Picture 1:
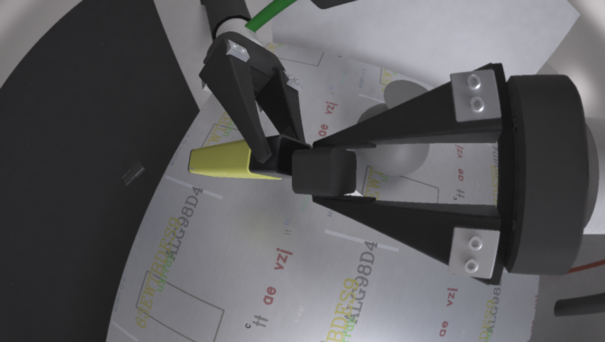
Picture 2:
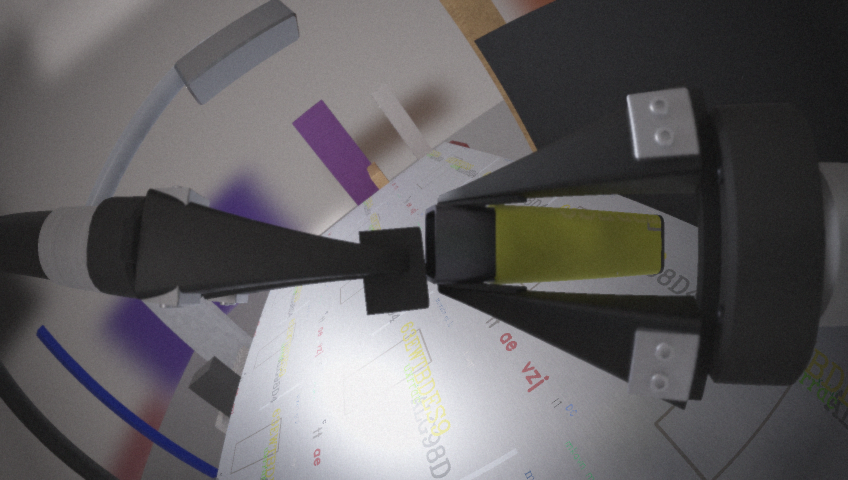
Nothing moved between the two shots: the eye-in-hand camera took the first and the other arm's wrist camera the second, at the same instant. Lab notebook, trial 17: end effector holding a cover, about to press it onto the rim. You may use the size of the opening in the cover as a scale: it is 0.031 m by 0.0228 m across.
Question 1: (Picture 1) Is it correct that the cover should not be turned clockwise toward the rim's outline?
No
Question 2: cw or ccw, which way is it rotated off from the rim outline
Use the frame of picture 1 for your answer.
ccw
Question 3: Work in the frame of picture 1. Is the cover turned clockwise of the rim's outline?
No.
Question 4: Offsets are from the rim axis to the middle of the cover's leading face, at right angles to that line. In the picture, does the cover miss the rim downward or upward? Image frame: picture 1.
It misses downward in the picture.
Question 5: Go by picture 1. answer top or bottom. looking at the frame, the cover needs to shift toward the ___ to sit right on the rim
top
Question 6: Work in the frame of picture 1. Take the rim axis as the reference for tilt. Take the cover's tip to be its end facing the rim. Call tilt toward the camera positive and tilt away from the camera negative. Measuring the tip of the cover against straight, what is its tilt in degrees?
+5°
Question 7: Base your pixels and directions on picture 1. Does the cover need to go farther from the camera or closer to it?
Closer to the camera, by 9 mm.
